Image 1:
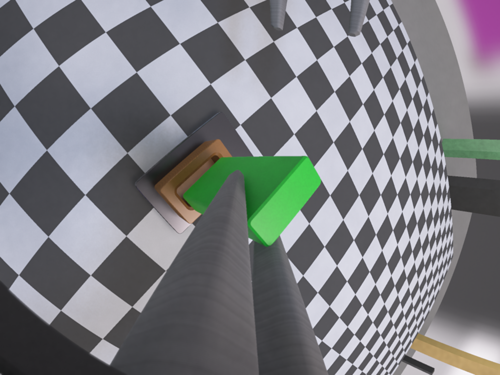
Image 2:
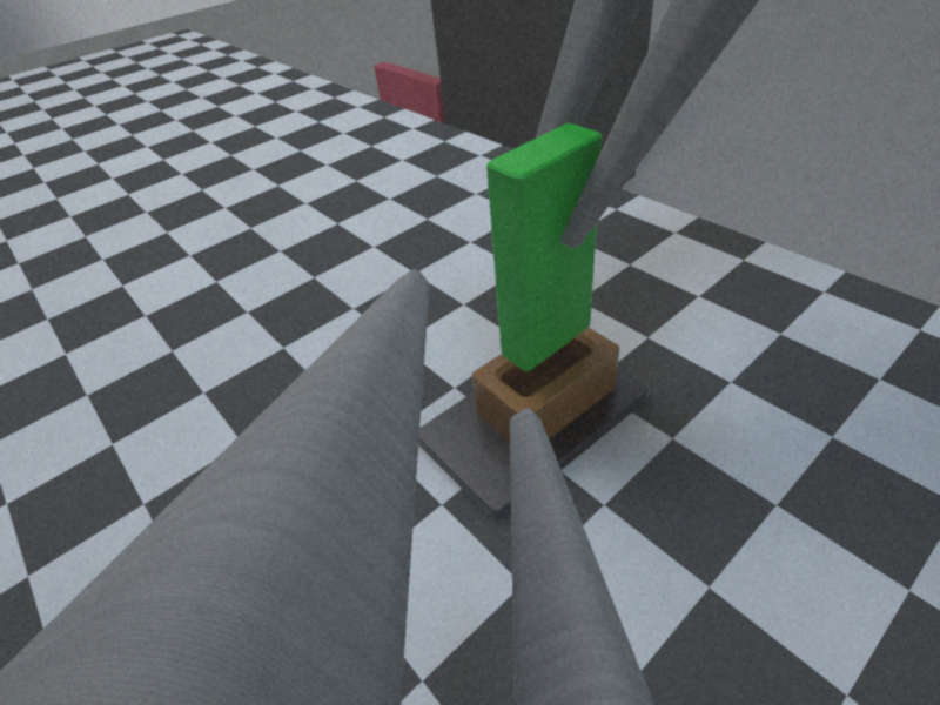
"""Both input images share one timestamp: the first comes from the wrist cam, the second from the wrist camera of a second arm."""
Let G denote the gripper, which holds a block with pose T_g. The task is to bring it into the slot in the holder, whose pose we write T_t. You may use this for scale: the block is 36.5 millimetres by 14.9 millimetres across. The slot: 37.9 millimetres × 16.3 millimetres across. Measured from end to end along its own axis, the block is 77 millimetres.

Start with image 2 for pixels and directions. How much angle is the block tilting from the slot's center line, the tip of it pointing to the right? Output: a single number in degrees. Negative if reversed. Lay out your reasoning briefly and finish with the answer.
Tip at (546, 340)
50 mm back along its center line: (545, 226)
If it were straight, that would be at (545, 226)
The difference has a component of 0.0 px to the right
At about 3.09 px/mm, that's 0.0 / 3.09 = 0.0 mm
Its back end leans asin(0.0 / 50) = 0° that way
So: 0

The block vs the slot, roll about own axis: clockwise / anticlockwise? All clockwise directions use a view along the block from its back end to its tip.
anticlockwise

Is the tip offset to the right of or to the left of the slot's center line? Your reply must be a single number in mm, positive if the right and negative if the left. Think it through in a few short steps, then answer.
Tip at (546, 340), slot at (546, 360)
Gap along the axis ≈ 9.6 mm
Pushed straight in, it lands at (546, 358)
Its miss has a component of 0.2 px to the right
Scale that way ≈ 2.55 px/mm
Offset = 0.2 / 2.55 = 0.1 mm
So: 0.1

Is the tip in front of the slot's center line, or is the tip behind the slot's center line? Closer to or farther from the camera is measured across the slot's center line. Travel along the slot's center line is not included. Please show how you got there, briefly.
Image 2: tip at (546, 340), slot at (546, 360)
Image 1: tip at (209, 183), slot at (204, 180)
Let g be the gap along the axis, d the offset away from image 2's camera, and s the offset to the right in image 2
s ≈ 0.1 mm
In image 2 it looks 7.7 mm out along the axis: 0.72 g + 0.7 d = 7.7
In image 1 it looks 1.2 mm across the axis (down is positive): 0.99 d + 0.12 s = 1.2
Solving: g = 9.5 mm, d = 1.2 mm
So: behind
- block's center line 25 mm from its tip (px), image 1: (227, 187)
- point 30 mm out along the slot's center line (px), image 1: (223, 184)
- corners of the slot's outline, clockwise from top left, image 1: (175, 191), (217, 153), (230, 171), (191, 209)
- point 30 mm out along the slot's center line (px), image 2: (546, 300)
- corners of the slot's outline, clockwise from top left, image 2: (496, 373), (564, 328), (594, 346), (525, 396)
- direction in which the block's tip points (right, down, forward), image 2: [0.09, 0.73, 0.67]
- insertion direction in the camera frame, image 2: [0.09, 0.73, 0.67]
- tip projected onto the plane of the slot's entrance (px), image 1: (204, 182)

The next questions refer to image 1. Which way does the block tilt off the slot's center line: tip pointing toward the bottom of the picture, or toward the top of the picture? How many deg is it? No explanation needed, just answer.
0°

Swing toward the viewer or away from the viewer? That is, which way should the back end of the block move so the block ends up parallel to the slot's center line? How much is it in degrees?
0°
